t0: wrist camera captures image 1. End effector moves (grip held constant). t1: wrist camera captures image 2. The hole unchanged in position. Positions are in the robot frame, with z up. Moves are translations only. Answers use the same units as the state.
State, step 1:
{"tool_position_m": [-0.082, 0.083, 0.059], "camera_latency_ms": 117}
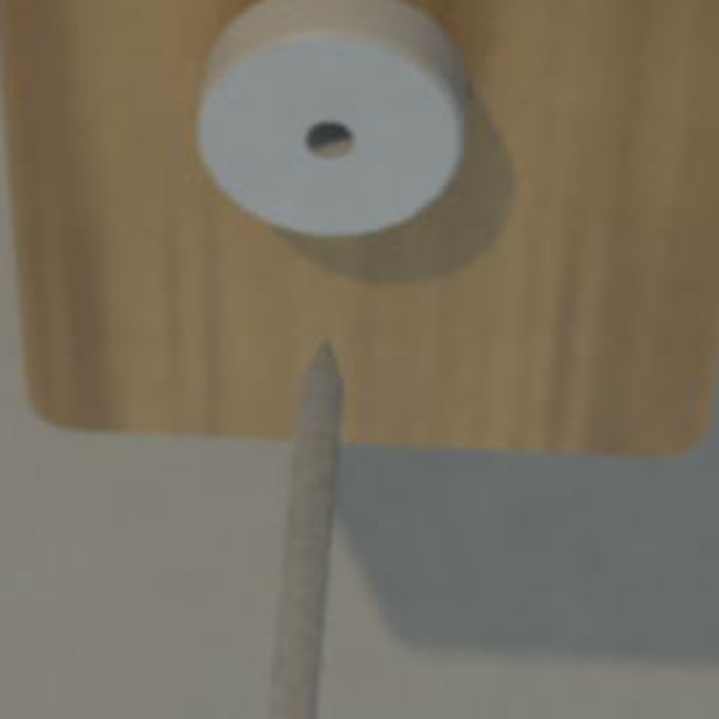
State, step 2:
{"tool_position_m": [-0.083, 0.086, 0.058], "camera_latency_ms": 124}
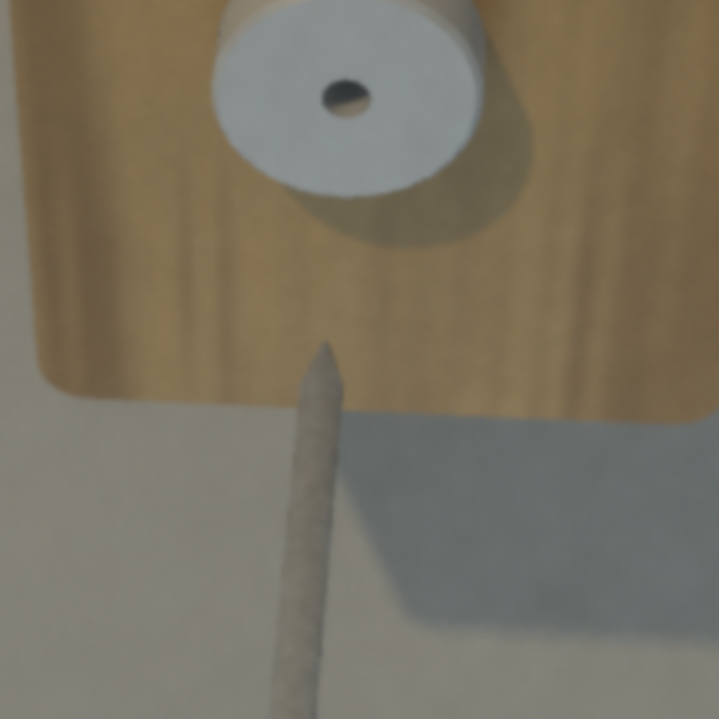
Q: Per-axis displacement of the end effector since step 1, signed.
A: [-0.001, 0.003, -0.001]

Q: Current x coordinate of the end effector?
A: -0.083 m

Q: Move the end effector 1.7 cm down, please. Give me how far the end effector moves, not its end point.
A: [0.000, 0.000, -0.017]
